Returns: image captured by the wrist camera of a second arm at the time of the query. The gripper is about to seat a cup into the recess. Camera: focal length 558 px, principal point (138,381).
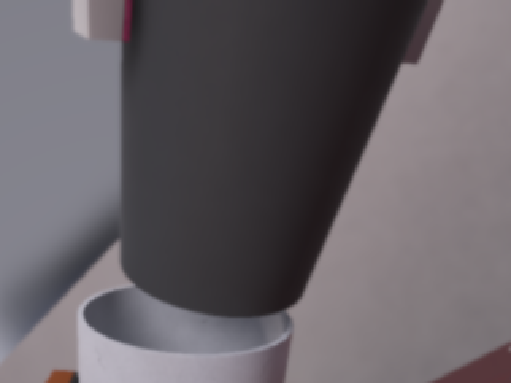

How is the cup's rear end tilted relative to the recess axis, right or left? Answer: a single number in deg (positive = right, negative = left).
+6
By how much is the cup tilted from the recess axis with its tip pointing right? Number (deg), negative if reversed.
-6
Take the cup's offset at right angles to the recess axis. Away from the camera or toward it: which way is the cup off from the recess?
away
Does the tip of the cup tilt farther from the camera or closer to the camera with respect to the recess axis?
farther
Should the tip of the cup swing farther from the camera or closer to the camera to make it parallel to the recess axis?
closer
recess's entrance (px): (184,313)
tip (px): (211,269)
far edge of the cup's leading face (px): (214,233)
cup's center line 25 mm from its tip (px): (231,175)
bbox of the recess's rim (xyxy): [82, 283, 288, 354]
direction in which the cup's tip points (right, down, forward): [-0.11, 0.79, 0.61]
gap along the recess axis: 12.0 mm
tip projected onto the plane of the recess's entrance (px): (208,311)
